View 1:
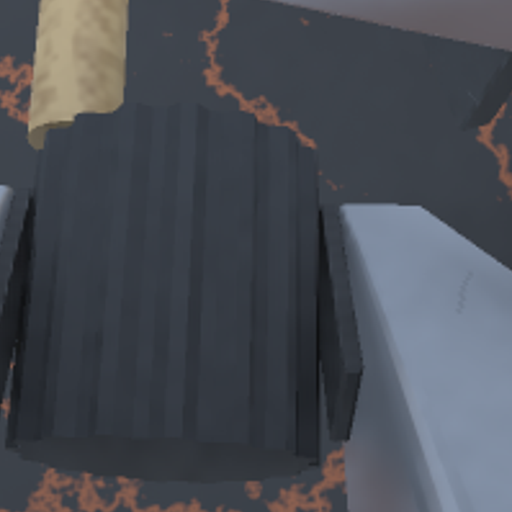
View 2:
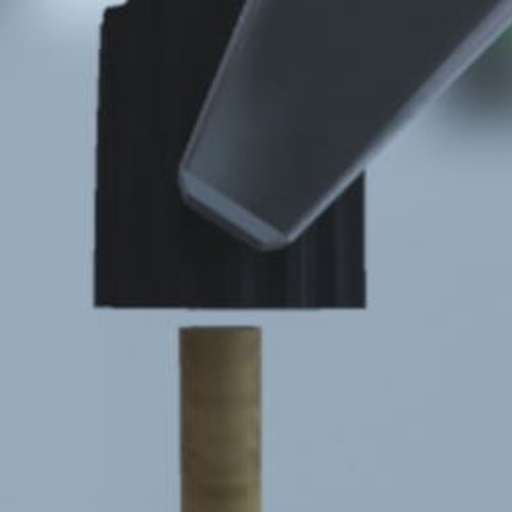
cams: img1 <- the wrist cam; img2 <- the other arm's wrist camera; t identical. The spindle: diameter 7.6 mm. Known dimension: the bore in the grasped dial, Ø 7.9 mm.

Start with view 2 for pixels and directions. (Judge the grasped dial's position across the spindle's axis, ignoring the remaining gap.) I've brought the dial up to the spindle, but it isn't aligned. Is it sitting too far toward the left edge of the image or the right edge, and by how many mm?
The right edge, 1 mm

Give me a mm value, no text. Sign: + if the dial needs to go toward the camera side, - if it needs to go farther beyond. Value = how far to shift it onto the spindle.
-8

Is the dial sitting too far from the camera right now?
No
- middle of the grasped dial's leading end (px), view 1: (178, 164)
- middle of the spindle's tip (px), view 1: (74, 141)
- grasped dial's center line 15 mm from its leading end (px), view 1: (168, 345)
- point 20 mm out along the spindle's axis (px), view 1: (59, 382)
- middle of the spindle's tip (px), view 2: (220, 327)
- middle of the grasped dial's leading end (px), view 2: (229, 308)
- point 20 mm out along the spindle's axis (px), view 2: (220, 109)
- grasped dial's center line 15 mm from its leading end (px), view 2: (230, 127)
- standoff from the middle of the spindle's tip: 2 mm
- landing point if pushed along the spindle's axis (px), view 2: (230, 331)
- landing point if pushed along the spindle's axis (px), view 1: (178, 143)

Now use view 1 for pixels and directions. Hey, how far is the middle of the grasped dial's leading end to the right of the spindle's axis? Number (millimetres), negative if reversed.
8

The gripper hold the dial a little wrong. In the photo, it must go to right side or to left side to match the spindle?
Left side
